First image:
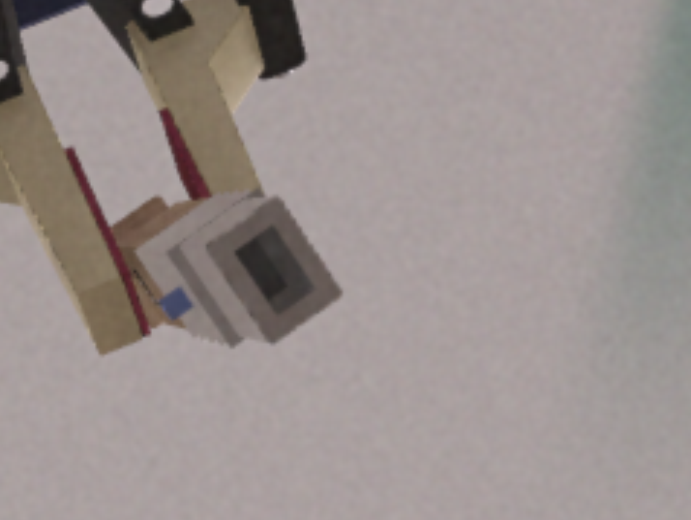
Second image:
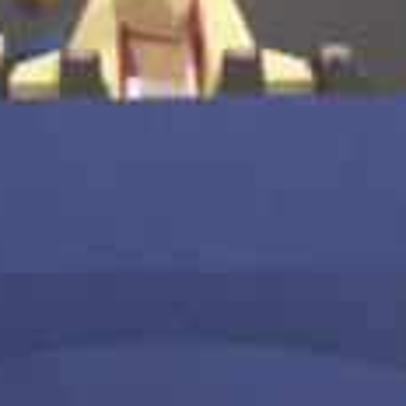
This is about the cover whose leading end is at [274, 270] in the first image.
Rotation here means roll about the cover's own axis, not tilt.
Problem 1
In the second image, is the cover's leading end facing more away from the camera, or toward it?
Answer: away

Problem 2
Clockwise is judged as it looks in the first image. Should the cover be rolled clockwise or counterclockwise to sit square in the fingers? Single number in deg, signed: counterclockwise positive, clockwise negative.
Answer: -13

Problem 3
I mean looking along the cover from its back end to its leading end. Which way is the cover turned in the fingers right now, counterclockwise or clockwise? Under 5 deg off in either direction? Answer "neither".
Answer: clockwise

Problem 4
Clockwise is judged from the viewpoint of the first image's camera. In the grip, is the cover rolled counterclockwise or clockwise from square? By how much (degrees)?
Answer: counterclockwise, 13 deg
